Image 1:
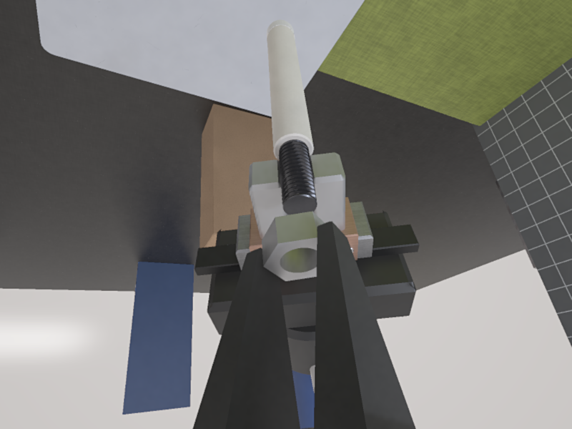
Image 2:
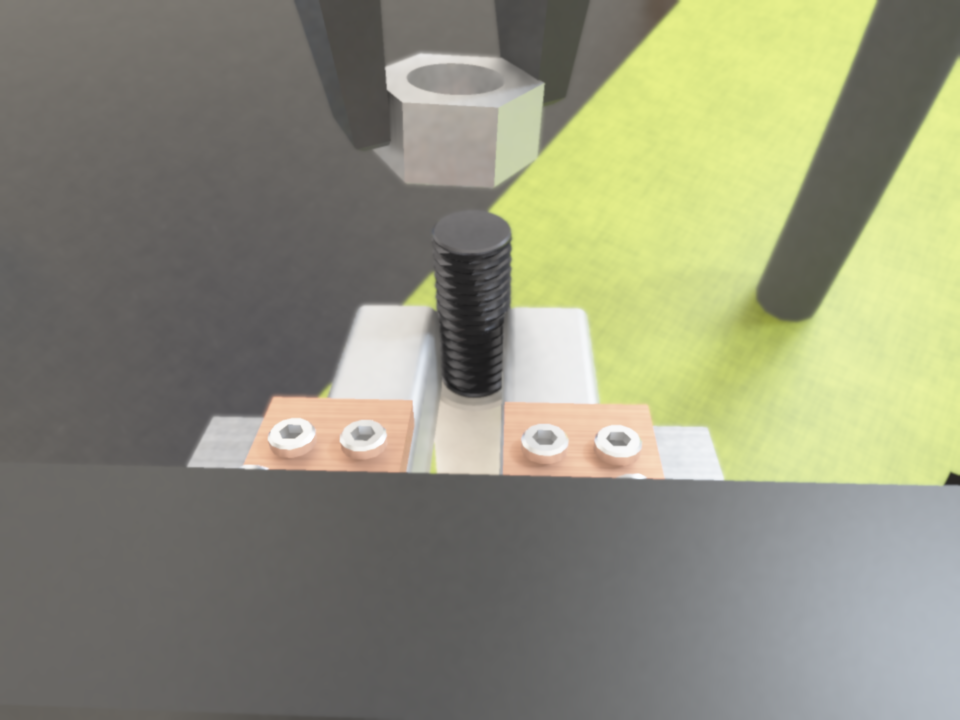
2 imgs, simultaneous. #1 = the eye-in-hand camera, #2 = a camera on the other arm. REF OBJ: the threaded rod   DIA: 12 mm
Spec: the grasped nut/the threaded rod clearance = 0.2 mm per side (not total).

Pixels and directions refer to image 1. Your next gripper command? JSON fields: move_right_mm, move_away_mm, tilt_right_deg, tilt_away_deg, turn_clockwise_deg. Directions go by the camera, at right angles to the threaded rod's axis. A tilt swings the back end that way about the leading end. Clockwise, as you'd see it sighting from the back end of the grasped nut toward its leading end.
{"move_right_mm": 2.1, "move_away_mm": 0.2, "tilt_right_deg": -3, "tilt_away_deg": 3, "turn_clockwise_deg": 0}
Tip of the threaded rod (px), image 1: (300, 206)
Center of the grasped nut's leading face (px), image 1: (296, 234)
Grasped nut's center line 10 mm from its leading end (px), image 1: (300, 260)
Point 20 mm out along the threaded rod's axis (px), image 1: (305, 257)
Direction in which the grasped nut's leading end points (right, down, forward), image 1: [-0.10, -0.72, 0.68]
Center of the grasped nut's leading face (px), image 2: (454, 155)
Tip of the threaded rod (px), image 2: (471, 229)
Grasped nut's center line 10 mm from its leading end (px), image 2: (456, 79)
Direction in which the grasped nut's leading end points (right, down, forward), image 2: [-0.04, 0.78, 0.62]
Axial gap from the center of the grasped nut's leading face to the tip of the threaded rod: 11.2 mm
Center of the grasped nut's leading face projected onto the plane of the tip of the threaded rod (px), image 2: (457, 228)
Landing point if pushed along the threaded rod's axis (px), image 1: (293, 207)
